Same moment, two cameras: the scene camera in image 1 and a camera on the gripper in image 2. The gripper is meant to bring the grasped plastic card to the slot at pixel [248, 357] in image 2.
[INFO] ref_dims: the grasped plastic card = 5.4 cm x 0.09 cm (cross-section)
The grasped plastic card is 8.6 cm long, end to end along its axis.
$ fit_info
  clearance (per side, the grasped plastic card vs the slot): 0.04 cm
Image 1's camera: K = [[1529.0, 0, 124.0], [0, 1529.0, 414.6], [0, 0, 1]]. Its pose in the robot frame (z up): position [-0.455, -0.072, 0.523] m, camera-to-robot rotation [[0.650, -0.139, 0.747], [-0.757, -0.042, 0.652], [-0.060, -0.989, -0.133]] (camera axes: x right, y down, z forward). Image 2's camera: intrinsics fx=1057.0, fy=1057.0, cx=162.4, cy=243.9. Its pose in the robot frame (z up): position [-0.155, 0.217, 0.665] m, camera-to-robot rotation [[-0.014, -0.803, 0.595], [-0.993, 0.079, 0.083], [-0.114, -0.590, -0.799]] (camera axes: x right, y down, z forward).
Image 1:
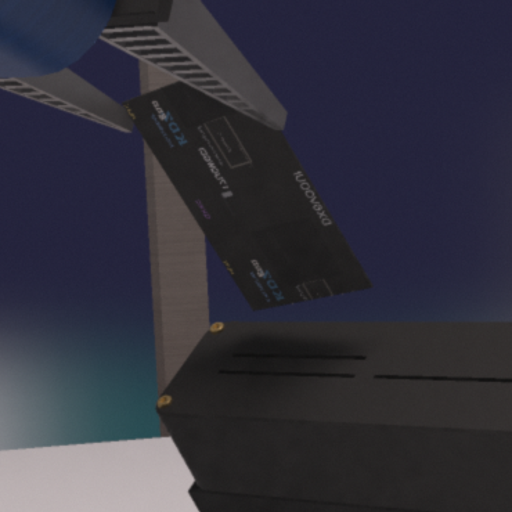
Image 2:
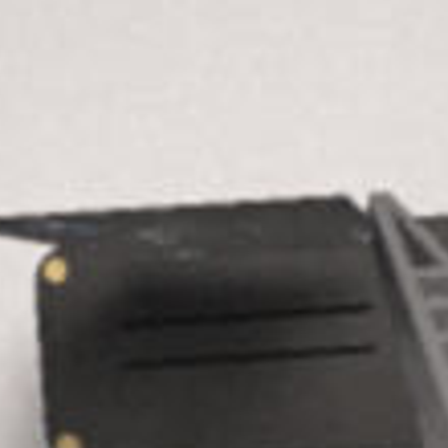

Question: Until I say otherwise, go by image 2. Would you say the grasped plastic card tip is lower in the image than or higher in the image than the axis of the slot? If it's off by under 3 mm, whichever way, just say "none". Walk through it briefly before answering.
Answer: Tip at (264, 252), slot at (248, 357)
Gap along the axis ≈ 13.6 mm
Pushed straight in, it lands at (263, 253)
Its miss has a component of 103.7 px toward the top of the picture
Scale that way ≈ 4.62 px/mm
Offset = 103.7 / 4.62 = 22.4 mm
Answer: Higher
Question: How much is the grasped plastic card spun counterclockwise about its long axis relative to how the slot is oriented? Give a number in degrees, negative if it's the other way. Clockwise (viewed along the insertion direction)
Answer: -2
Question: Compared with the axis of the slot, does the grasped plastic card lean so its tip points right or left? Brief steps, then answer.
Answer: Tip at (264, 252)
50 mm back along its center line: (202, 233)
If it were straight, that would be at (267, 248)
The difference has a component of 65.0 px left
At about 6.35 px/mm, that's 65.0 / 6.35 = 10.2 mm
Its rear end leans asin(10.2 / 50) = 12° that way, so its tip points right
Answer: Right
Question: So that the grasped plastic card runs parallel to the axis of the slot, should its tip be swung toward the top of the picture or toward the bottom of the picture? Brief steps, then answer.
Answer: Tip at (264, 252)
50 mm back along its center line: (202, 233)
If it were straight, that would be at (267, 248)
The difference has a component of 15.8 px toward the top of the picture
At about 6.33 px/mm, that's 15.8 / 6.33 = 2.5 mm
Its rear end leans asin(2.5 / 50) = 3° that way, so its tip points toward the bottom of the picture
Answer: Up
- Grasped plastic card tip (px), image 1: (311, 299)
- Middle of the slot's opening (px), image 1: (284, 373)
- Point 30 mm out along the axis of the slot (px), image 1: (250, 304)
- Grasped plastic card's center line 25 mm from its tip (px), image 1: (273, 238)
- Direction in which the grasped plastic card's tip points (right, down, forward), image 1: [0.53, 0.77, 0.36]
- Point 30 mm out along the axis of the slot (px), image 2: (247, 370)
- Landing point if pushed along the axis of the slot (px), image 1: (325, 330)
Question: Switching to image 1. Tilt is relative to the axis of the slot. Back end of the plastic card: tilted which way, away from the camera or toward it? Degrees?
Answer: Away from the camera, 11°
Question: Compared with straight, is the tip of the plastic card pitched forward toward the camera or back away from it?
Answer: The tip is pitched forward toward the camera.
